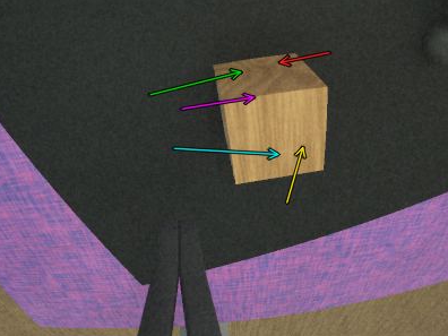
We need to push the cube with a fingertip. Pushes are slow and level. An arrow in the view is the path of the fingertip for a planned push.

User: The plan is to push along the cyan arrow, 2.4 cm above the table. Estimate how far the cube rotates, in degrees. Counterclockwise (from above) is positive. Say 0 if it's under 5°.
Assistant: 47
